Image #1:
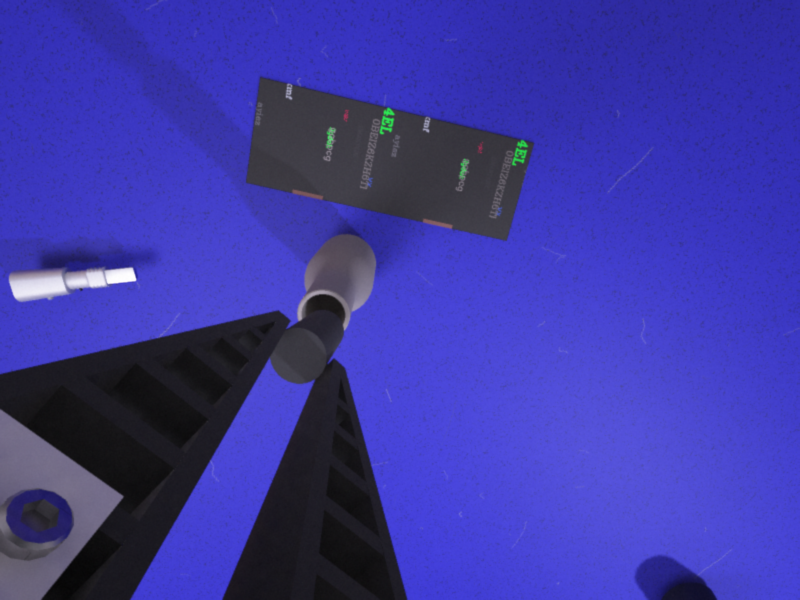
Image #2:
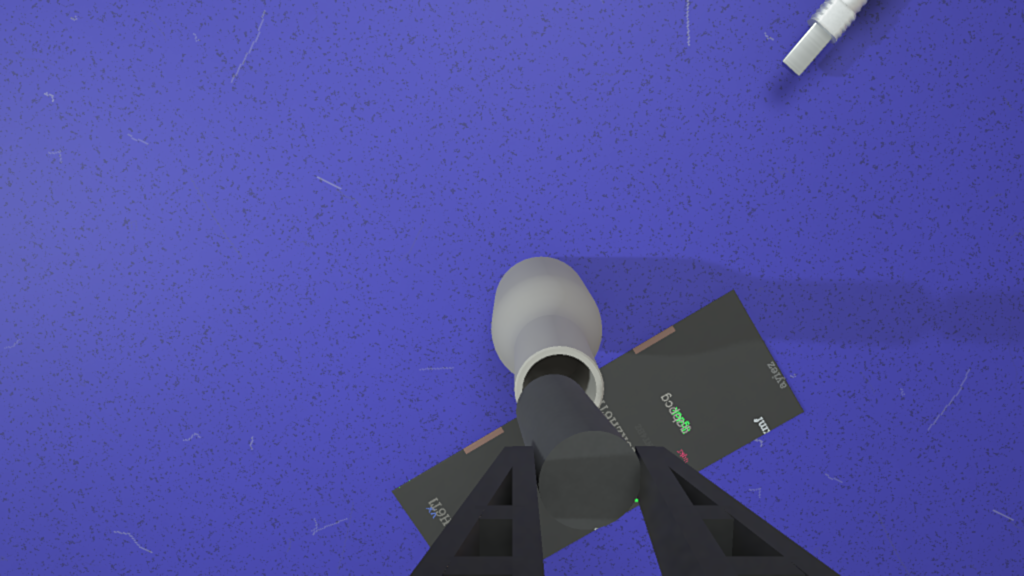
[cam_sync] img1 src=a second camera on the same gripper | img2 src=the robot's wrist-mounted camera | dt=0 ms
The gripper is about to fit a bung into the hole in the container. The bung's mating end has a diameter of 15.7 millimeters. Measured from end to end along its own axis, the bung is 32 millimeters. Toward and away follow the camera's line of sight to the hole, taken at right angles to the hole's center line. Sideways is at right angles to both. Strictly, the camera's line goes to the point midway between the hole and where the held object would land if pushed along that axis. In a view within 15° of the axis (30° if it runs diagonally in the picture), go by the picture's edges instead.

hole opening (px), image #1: [323, 315]
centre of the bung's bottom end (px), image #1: [323, 330]
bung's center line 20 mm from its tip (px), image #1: [308, 345]
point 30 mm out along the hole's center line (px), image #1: [310, 343]
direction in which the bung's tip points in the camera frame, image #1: [0.07, -0.17, 0.98]
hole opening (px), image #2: [559, 390]
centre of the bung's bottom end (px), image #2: [552, 409]
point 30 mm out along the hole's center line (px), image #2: [570, 444]
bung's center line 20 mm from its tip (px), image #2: [573, 449]
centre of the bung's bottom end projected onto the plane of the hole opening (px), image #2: [548, 389]
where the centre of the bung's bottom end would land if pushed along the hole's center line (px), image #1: [327, 319]
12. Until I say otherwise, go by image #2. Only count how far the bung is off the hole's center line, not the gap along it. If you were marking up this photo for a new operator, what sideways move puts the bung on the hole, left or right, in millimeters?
Right, 2.3 mm
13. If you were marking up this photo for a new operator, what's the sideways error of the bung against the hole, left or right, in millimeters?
Left, 2.3 mm
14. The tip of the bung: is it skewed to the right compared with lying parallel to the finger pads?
no
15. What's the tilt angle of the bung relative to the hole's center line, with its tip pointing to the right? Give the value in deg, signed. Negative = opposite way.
-8
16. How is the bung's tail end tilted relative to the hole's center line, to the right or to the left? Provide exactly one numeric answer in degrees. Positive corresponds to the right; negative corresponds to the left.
8
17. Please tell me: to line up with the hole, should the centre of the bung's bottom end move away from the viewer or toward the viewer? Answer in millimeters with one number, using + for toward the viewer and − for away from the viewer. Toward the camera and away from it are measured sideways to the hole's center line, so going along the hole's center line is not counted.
-0.6
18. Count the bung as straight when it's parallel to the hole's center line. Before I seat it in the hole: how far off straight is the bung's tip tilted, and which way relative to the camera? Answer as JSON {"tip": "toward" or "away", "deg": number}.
{"tip": "toward", "deg": 2}
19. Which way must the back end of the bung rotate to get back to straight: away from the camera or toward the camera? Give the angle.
Toward the camera, 2°
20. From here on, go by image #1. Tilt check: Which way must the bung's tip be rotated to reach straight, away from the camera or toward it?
The tip must be rotated 3° toward the camera.
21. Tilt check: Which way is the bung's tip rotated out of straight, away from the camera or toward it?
The tip is rotated 3° away from the camera.
